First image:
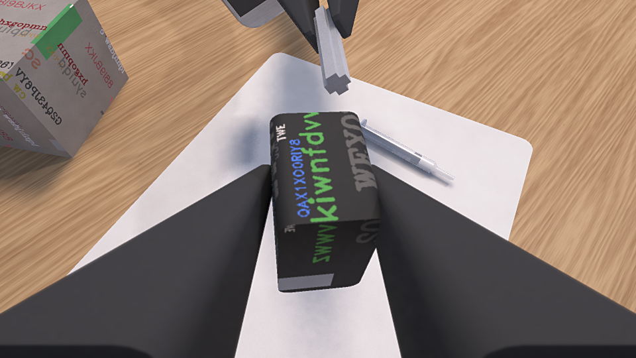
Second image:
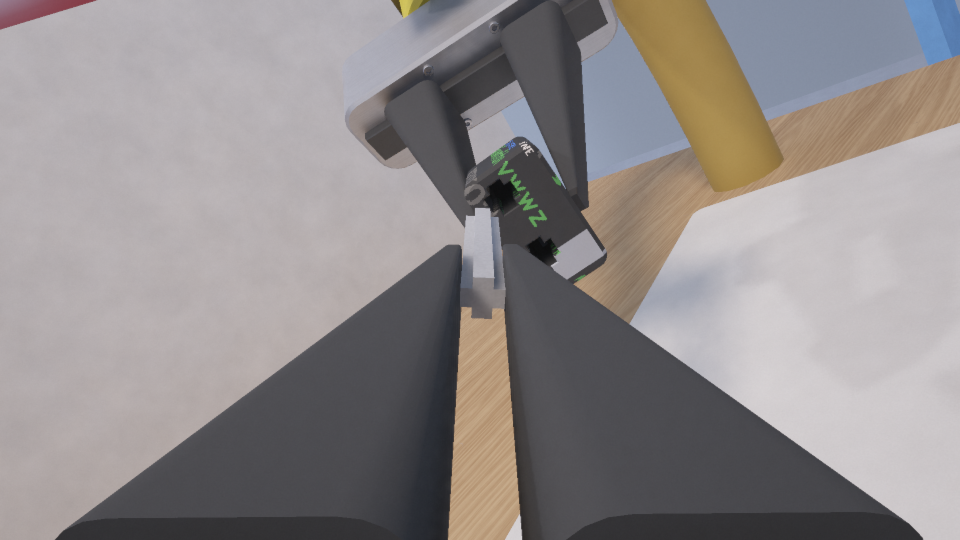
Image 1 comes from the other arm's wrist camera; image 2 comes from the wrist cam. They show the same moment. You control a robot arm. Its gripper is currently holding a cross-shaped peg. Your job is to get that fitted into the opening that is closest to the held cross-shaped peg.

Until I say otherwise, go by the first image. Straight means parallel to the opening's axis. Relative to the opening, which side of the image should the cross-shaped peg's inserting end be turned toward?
Right
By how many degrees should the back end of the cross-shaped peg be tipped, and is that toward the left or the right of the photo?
2°, toward the left.
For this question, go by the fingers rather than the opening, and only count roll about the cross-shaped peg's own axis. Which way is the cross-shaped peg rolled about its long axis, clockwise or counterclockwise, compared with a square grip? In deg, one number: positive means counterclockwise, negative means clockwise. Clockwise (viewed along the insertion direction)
-3
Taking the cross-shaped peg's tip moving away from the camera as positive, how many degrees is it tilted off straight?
-5°
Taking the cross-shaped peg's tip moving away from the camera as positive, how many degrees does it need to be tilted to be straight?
5°
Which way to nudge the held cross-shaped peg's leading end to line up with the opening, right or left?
Left
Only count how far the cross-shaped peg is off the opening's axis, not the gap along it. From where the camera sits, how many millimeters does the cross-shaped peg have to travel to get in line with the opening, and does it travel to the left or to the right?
8 mm, to the left
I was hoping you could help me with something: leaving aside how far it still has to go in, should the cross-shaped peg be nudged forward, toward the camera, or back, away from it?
forward
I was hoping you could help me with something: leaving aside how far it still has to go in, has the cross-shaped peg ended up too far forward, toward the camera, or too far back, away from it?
back
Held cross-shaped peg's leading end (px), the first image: [337, 84]
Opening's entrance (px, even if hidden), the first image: [325, 130]
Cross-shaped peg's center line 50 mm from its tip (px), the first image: [324, 18]
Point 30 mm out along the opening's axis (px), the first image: [314, 72]
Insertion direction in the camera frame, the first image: [0.13, 0.81, -0.57]
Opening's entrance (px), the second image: [502, 197]
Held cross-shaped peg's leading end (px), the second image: [481, 223]
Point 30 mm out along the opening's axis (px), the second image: [506, 215]
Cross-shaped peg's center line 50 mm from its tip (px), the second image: [482, 294]
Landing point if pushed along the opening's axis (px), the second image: [481, 209]
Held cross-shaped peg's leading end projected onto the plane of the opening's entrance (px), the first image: [347, 128]
